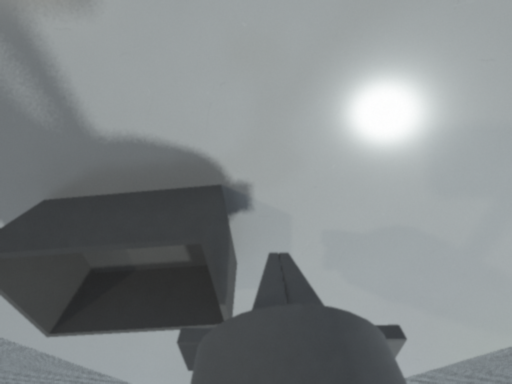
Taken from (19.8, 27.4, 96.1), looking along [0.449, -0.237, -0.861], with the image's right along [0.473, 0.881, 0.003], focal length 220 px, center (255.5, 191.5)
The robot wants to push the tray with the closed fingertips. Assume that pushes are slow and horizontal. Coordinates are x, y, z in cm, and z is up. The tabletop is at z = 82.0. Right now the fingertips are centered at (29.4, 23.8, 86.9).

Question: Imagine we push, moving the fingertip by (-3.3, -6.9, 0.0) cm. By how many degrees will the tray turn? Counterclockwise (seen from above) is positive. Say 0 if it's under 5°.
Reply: 6

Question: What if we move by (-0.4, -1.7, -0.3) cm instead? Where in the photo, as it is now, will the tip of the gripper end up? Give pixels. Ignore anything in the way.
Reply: (250, 260)

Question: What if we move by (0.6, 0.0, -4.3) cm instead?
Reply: (276, 221)

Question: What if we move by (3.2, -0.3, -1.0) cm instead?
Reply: (292, 278)

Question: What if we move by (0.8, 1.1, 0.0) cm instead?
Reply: (300, 261)
